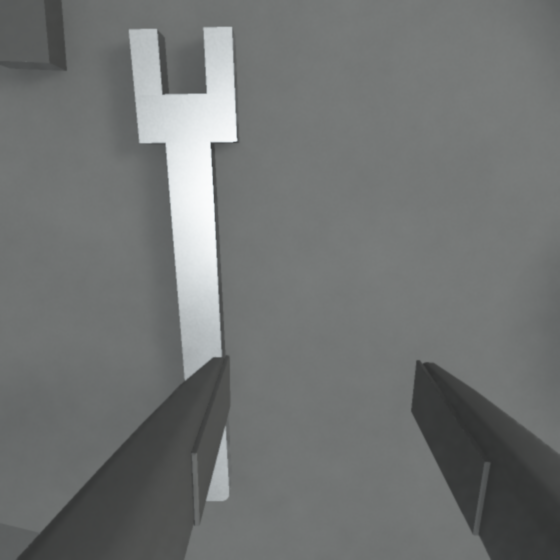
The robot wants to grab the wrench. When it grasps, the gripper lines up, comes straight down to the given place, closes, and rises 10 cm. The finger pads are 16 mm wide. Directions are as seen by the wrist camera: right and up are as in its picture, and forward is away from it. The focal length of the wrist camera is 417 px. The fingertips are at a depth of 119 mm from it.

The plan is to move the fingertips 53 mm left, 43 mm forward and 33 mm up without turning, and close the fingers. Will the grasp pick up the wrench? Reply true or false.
true

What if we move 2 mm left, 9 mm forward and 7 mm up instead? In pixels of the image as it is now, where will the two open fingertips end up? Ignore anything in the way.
(227, 351) and (397, 355)
